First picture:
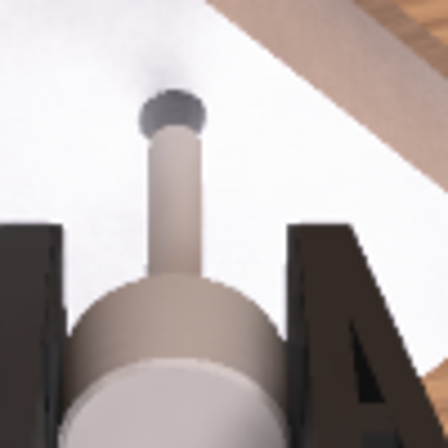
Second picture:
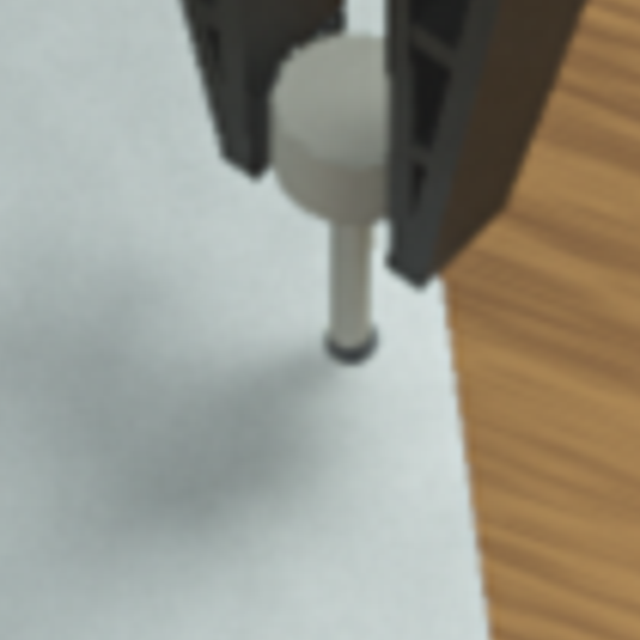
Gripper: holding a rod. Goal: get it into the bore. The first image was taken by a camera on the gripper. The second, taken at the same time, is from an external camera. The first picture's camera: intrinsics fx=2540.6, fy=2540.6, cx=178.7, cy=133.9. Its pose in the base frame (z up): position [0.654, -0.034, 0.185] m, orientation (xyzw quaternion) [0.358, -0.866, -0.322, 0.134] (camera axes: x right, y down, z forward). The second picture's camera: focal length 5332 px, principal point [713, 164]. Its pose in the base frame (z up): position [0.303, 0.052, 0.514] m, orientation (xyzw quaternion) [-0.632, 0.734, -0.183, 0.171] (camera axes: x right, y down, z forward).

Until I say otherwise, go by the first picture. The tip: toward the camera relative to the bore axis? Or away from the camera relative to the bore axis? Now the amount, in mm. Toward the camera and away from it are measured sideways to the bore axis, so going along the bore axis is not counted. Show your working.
The first picture: tip at [175, 147], bore at [172, 118]
The second picture: tip at [349, 329], bore at [351, 340]
Let g be the gap along the axis, d the offset away from the first picture's camera, and s the offset to the right in the first picture
s ≈ -0.1 mm
In the first picture it looks 2.4 mm out along the axis: 0.58 g + 0.81 d = 2.4
In the second picture it looks 1.1 mm out along the axis: 0.47 g - 0.78 d - 0.41 s = 1.1
Solving: g = 3.3 mm, d = 0.6 mm
Answer: 0.6 mm away

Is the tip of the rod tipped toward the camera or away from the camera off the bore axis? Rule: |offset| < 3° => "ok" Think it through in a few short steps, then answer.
If it were straight, the rod would be seen about 36° from end-on
It's seen about 32° from end-on
Its back end leans 36 - 32 = 4° toward the camera, so its tip points away from the camera
Answer: away

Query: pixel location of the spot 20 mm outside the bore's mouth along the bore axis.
[194, 270]

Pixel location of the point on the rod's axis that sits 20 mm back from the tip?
[175, 288]

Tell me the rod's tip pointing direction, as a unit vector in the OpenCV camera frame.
[0.00, -0.53, 0.85]

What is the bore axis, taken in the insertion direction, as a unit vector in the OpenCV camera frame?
[-0.09, -0.58, 0.81]

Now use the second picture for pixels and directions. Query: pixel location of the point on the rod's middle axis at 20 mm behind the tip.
[352, 216]

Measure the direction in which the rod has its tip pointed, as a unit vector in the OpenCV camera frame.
[-0.07, 0.59, 0.80]

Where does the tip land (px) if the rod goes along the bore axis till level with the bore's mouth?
[347, 344]

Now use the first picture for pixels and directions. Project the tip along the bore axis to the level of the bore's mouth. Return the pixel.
[172, 125]
